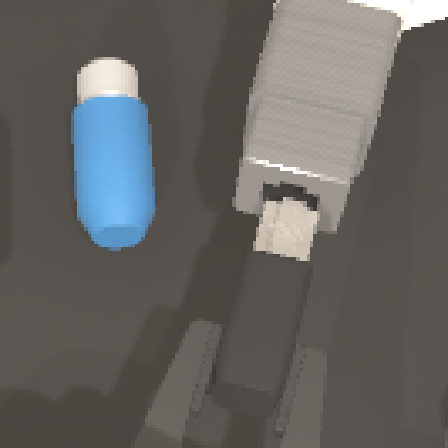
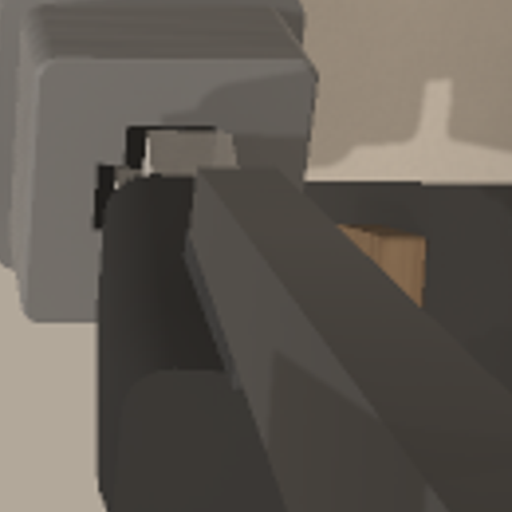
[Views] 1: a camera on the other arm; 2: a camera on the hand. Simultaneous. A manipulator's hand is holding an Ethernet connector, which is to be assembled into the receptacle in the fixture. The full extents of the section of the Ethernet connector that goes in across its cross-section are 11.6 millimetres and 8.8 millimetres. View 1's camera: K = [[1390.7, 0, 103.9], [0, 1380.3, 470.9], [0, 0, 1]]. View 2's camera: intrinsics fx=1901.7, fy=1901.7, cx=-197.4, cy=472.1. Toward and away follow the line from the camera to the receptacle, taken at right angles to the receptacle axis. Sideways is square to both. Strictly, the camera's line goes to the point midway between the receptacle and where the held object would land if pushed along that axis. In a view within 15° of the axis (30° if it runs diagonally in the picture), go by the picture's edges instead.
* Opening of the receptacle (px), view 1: [289, 197]
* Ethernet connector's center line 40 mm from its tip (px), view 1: [250, 371]
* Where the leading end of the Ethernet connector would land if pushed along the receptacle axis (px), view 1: [294, 200]
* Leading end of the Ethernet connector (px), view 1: [290, 213]
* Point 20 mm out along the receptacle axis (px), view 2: [202, 295]
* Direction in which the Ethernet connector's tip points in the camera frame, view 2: [0.13, -0.47, 0.87]
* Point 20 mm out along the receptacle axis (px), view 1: [267, 278]
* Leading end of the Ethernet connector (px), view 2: [182, 198]
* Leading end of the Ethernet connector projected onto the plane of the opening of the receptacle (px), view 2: [176, 184]
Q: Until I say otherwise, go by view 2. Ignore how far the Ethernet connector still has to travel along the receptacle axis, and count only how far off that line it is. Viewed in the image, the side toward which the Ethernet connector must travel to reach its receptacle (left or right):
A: Left
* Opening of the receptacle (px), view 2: [165, 197]
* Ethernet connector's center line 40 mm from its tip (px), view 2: [209, 418]
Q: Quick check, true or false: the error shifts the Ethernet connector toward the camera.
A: True
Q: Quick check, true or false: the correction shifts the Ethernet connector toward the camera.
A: False
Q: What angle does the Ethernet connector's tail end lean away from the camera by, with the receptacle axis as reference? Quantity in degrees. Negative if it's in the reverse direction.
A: -3
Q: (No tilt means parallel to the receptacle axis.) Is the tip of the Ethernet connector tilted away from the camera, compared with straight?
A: Yes
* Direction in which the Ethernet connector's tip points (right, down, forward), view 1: [0.26, -0.89, 0.38]
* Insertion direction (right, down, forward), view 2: [0.03, -0.49, 0.87]
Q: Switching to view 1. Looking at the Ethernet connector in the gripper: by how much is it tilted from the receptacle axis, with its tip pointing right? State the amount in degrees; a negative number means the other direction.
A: -1
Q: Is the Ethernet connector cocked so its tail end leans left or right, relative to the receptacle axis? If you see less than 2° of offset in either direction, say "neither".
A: neither
